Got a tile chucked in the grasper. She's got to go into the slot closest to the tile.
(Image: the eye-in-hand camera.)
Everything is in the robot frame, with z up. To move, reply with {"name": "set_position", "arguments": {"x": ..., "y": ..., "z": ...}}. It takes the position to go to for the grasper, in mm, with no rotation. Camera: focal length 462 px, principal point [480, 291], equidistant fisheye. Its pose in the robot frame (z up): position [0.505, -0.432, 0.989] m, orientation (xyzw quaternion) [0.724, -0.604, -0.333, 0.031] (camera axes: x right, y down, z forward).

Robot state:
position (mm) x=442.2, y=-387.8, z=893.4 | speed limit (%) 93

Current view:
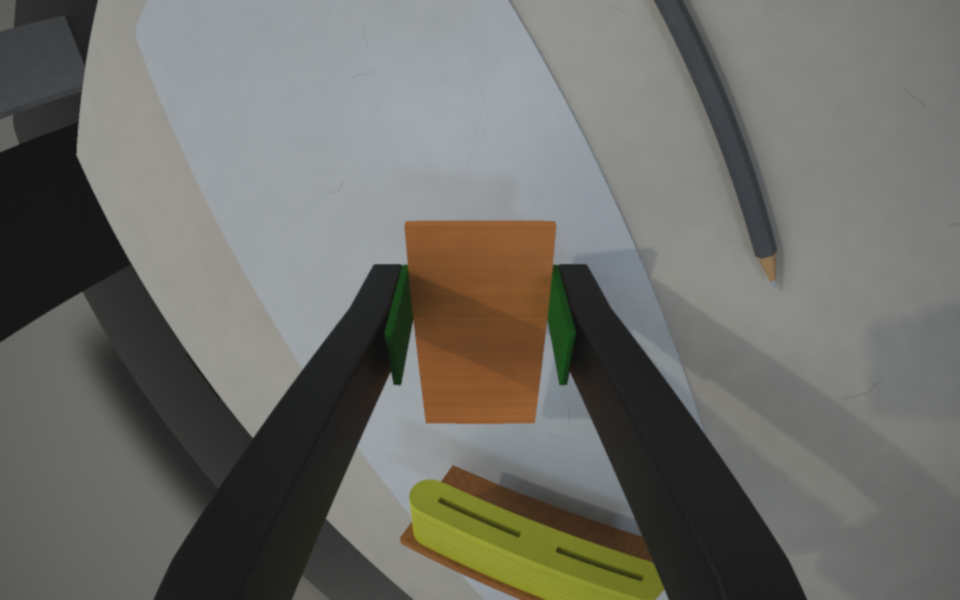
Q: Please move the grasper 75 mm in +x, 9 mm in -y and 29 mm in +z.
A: {"name": "set_position", "arguments": {"x": 517.2, "y": -396.8, "z": 922.4}}
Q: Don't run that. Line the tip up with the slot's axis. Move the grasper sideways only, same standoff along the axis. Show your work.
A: Now at x=442.2, y=-387.8, z=893.4
Move by x=0.0, y=-4.5, z=4.8
x: 442.2 + 0.0 = 442.2
y: -387.8 - 4.5 = -392.3
z: 893.4 + 4.8 = 898.2
Final answer: {"name": "set_position", "arguments": {"x": 442.2, "y": -392.3, "z": 898.2}}
